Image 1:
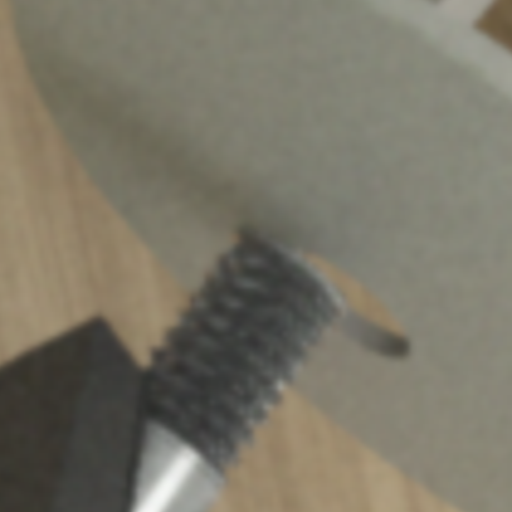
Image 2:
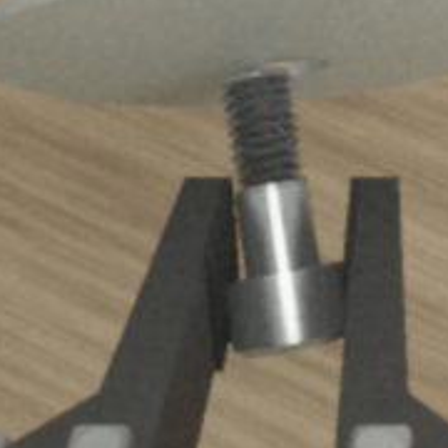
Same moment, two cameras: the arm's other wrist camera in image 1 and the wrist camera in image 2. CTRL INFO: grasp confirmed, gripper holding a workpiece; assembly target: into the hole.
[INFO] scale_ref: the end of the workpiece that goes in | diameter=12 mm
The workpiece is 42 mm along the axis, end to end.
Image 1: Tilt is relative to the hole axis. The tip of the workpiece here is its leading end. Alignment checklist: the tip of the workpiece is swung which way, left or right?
left

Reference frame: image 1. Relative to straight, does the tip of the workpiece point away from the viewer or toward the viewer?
toward

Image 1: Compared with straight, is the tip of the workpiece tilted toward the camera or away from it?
The tip is tilted 7° toward the camera.

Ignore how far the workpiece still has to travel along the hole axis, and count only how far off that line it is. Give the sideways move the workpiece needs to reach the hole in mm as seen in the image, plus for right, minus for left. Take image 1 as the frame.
+5.2 mm

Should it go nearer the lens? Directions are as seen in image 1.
No

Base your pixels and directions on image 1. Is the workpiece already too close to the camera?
Yes
